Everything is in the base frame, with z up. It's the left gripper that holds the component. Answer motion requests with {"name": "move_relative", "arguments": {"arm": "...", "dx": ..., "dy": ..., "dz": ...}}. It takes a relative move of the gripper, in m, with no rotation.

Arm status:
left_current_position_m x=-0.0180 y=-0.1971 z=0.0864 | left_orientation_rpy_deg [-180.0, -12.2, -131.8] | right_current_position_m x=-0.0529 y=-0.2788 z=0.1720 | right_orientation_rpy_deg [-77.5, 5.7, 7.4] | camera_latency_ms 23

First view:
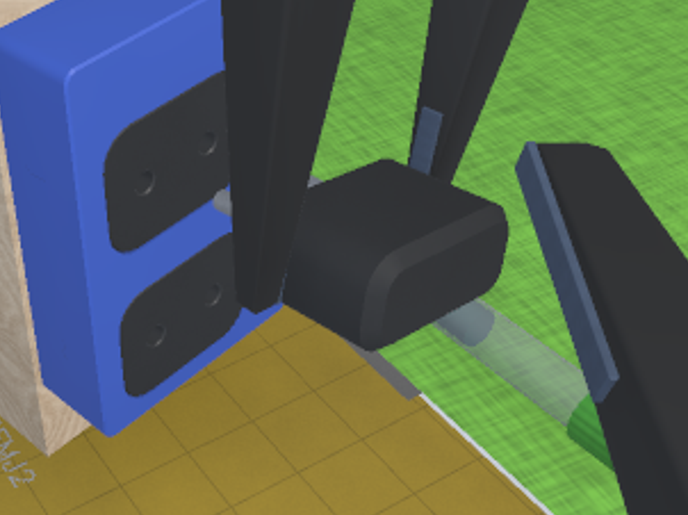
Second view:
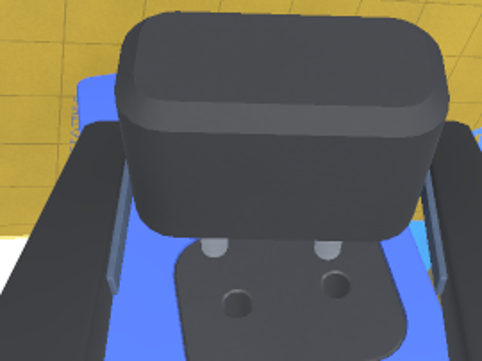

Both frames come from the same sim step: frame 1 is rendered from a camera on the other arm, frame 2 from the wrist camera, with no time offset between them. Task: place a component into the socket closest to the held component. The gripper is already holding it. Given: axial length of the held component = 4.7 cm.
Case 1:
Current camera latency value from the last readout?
23 ms
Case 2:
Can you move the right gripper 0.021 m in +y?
{"name": "move_relative", "arguments": {"arm": "right", "dx": 0.0000, "dy": 0.0210, "dz": 0.0000}}
